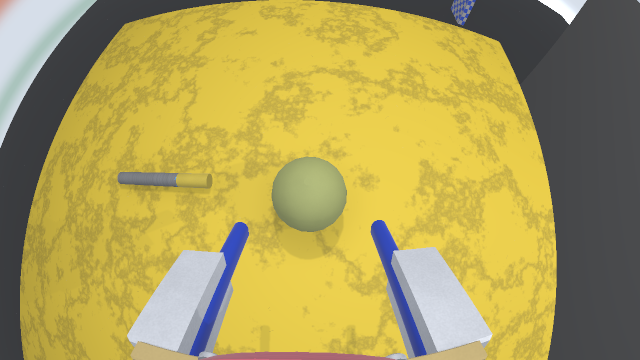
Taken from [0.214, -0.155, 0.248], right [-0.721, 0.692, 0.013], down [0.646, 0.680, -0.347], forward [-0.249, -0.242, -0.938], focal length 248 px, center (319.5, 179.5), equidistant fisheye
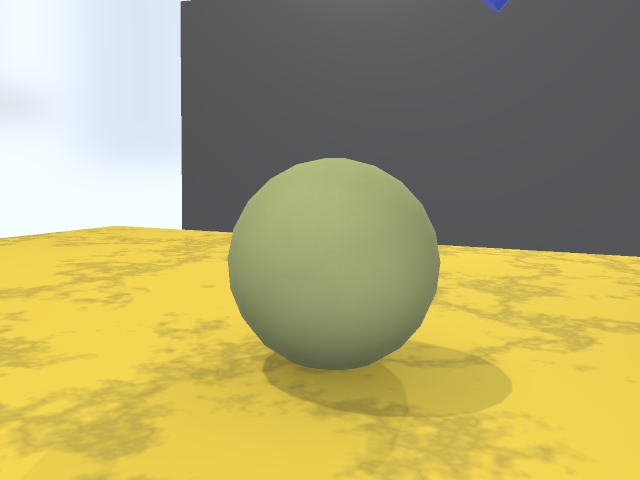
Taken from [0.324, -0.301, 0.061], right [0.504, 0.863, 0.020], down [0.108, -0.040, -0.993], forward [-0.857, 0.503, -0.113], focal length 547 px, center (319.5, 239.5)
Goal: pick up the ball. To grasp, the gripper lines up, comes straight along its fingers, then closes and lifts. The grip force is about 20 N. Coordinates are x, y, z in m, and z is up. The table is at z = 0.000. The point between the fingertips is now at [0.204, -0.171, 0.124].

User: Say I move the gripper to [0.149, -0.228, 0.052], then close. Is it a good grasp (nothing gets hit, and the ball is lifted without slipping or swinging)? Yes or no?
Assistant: No

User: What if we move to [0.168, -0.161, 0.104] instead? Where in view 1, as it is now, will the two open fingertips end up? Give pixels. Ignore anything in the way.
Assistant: [314, 208] and [413, 205]

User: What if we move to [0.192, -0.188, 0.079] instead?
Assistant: [263, 211] and [351, 210]

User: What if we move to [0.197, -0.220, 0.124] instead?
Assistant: [209, 159] and [314, 156]

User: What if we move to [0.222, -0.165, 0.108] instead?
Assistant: [240, 262] and [350, 262]
